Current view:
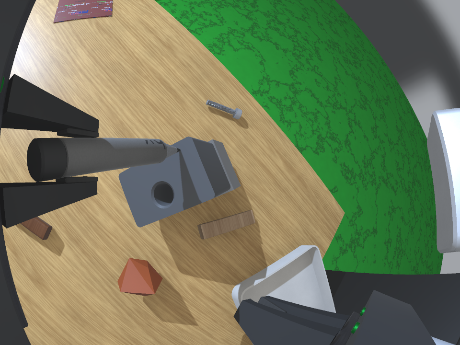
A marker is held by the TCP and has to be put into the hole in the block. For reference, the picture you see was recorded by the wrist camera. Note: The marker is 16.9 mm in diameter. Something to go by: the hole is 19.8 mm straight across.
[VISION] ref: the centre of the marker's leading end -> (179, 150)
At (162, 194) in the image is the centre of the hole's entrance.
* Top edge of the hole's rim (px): (161, 183)
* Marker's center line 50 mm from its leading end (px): (142, 152)
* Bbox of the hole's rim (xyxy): [152, 183, 172, 206]
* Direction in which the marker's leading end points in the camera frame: [0.27, -0.11, 0.96]
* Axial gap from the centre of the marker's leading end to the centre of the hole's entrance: 0.2 mm
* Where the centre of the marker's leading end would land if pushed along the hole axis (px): (179, 150)
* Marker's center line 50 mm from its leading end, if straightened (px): (146, 146)
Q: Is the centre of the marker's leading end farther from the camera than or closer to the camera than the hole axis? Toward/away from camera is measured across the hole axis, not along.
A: Closer
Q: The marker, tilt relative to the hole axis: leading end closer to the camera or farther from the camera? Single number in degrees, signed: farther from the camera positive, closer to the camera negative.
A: -4
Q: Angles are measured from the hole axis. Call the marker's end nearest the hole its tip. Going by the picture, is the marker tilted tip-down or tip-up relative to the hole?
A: tip-up
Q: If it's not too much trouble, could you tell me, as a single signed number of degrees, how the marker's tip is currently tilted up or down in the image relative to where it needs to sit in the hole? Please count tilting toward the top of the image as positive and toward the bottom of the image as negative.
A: +4°
